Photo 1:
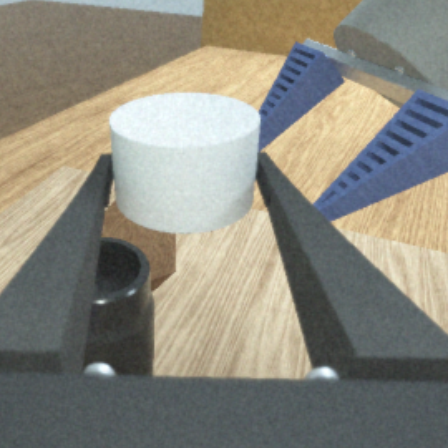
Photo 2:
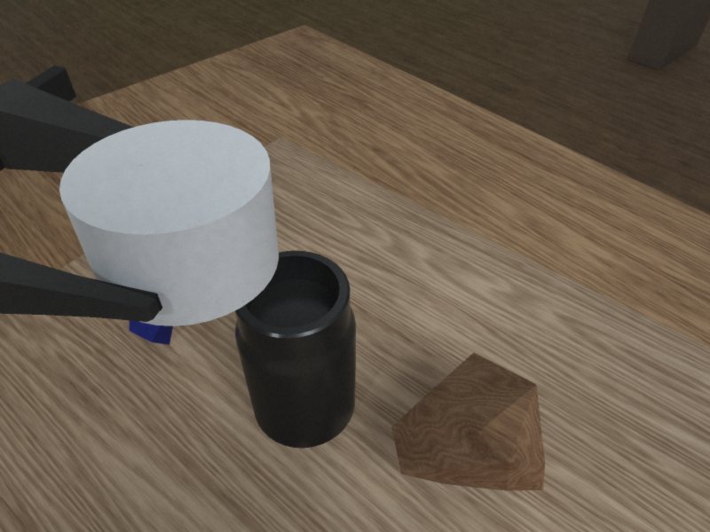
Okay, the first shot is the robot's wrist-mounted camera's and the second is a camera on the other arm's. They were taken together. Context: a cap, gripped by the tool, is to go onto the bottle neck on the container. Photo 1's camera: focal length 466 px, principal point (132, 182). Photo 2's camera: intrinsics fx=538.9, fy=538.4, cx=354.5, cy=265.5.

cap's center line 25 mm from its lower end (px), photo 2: (171, 182)
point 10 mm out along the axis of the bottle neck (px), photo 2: (289, 270)
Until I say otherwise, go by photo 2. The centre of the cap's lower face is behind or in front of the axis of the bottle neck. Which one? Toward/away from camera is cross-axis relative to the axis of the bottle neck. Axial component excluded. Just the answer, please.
in front
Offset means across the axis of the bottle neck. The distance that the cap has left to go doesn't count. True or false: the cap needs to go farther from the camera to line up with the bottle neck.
True
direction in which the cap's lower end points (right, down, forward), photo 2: [-0.03, 0.73, 0.69]
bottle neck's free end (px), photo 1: (99, 265)
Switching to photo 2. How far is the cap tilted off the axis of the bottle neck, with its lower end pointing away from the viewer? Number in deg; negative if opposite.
-2
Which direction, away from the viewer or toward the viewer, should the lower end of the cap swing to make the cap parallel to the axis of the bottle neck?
away
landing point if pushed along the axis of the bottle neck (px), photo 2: (219, 352)
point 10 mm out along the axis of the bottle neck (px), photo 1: (98, 246)
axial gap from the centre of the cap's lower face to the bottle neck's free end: 42 mm
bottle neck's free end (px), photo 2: (291, 289)
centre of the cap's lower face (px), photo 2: (191, 260)
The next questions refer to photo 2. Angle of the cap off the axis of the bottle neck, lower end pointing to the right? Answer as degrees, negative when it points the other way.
-2
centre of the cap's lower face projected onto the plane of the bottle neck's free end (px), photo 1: (178, 289)
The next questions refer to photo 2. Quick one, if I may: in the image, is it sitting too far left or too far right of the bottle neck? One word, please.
left
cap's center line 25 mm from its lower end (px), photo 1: (183, 126)
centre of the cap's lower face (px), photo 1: (183, 195)
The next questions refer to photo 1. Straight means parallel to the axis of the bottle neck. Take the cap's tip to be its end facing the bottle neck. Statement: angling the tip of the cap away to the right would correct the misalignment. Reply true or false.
false
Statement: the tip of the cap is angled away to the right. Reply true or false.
true
